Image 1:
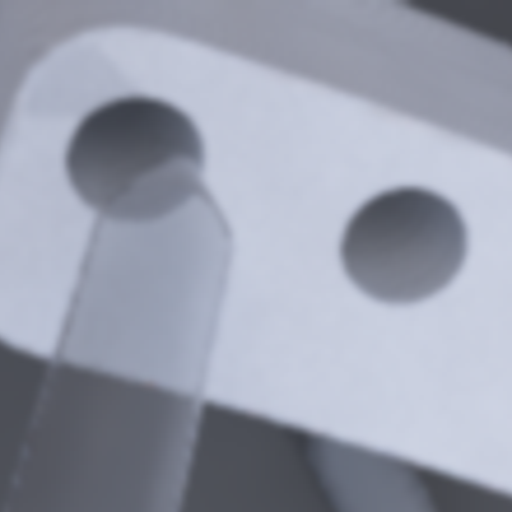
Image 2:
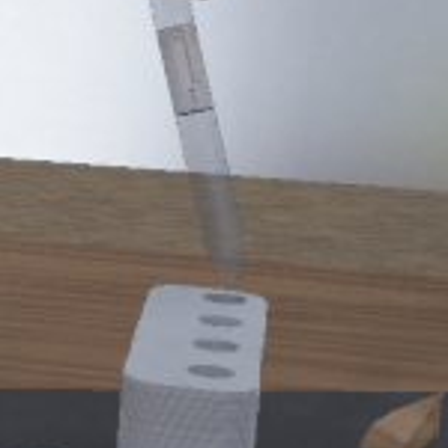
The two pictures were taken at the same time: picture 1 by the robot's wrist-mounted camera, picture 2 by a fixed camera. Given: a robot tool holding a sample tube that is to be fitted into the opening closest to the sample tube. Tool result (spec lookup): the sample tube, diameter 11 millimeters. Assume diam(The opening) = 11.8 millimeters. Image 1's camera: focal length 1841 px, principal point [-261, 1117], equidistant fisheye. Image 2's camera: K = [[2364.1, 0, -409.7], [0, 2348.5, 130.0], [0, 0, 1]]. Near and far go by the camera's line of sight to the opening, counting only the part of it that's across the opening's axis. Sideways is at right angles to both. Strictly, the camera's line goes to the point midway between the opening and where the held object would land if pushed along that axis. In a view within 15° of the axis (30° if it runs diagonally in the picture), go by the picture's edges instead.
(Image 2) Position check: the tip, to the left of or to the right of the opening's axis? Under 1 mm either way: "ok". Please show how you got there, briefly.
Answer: Tip at [233, 283], opening at [225, 298]
Gap along the axis ≈ 5.0 mm
Pushed straight in, it lands at [232, 301]
Its miss has a component of 7.4 px right
Scale that way ≈ 3.75 px/mm
Offset = 7.4 / 3.75 = 2.0 mm
=> right
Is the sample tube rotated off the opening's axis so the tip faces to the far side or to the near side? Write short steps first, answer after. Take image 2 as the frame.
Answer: If it were straight, the sample tube would be seen about 76° from end-on
It's seen about 91° from end-on
Its tail end leans 91 - 76 = 15° to the far side, so its tip points to the near side
=> near side
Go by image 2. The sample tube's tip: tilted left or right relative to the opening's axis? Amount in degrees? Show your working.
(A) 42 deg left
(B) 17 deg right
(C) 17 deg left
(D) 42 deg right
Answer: Tip at [233, 283]
50 mm back along its center line: [193, 108]
If it were straight, that would be at [249, 106]
The difference has a component of 55.6 px left
At about 3.76 px/mm, that's 55.6 / 3.76 = 14.8 mm
Its tail end leans asin(14.8 / 50) = 17° that way, so its tip points right
=> B
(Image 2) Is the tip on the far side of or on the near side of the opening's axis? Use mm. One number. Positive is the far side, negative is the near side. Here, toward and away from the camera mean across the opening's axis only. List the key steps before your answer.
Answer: Image 2: tip at [233, 283], opening at [225, 298]
Image 1: tip at [181, 169], opening at [136, 160]
Let g be the gap along the axis, d the offset away from image 2's camera, and s the offset to the right in image 2
s ≈ 2.0 mm
In image 2 it looks 4.3 mm out along the axis: 0.97 g + 0.24 d = 4.3
In image 1 it looks 3.0 mm across the axis (right is positive): -0.76 d + 0.65 s = 3.0
Solving: g = 5.0 mm, d = -2.2 mm
=> -2.2
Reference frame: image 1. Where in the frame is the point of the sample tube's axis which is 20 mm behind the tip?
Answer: [142, 320]
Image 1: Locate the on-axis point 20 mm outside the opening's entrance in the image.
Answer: [182, 262]
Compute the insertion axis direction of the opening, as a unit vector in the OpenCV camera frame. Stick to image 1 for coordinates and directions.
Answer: [0.00, -0.79, 0.61]
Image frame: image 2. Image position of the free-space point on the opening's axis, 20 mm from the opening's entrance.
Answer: [231, 229]
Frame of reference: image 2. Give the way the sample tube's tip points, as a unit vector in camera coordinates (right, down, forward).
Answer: [0.19, 0.97, -0.13]
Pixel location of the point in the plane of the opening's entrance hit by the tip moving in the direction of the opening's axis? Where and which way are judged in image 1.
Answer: [169, 146]
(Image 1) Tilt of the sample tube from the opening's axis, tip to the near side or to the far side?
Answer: near side
